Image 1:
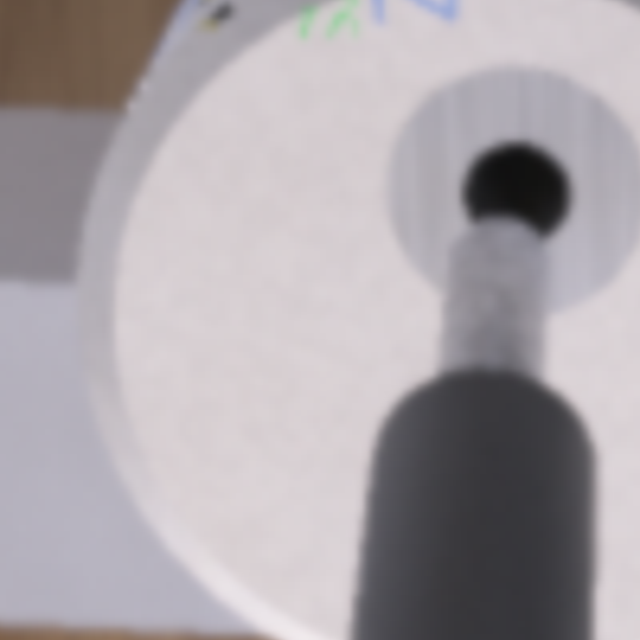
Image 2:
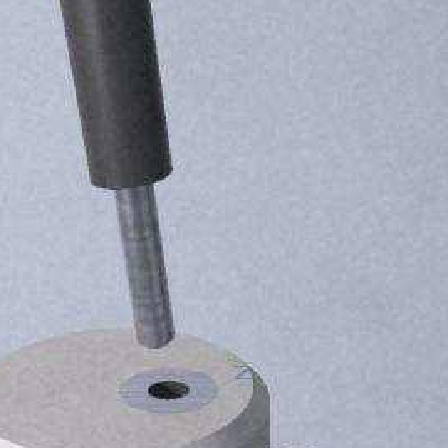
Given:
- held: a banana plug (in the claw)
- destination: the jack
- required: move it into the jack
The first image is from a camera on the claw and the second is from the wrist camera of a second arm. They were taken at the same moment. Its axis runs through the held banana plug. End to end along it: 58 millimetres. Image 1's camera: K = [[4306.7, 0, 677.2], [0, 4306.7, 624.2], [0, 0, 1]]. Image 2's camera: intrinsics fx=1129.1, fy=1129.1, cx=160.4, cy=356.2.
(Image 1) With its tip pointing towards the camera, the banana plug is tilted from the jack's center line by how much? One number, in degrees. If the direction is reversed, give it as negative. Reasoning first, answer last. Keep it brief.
If it were straight, the banana plug would be seen about 18° from end-on
It's seen about 24° from end-on
Its rear end leans 24 - 18 = 6° further from the camera, so its tip points nearer to the camera
Answer: 6
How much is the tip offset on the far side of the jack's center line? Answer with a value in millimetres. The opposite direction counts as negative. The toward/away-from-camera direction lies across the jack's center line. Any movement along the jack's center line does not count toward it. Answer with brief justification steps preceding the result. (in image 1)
Image 1: tip at [499, 261], jack at [516, 194]
Image 2: tip at [156, 342], jack at [168, 390]
Let g be the gap along the axis, d the offset away from image 1's camera, and s the offset to the right in image 1
s ≈ -0.1 mm
In image 1 it looks 2.7 mm out along the axis: 0.3 g + 0.95 d = 2.7
In image 2 it looks 4.9 mm out along the axis: 0.89 g + 0.11 d - 0.44 s = 4.9
Solving: g = 5.3 mm, d = 1.2 mm
Answer: 1.2
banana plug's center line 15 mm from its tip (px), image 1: [487, 432]
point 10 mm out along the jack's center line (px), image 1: [500, 273]
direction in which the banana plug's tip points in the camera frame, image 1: [-0.01, -0.48, 0.88]
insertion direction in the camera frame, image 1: [0.03, -0.39, 0.92]
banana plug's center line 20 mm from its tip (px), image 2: [128, 154]
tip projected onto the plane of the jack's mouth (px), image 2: [158, 388]
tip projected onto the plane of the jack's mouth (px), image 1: [507, 220]
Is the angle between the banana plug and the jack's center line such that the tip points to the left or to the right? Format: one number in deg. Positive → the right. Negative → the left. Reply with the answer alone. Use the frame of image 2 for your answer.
6
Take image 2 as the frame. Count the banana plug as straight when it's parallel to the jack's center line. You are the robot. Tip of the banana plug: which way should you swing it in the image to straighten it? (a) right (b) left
b
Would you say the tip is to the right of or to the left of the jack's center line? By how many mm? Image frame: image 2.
1.1 mm left
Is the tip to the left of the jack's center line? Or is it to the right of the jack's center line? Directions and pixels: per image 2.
left
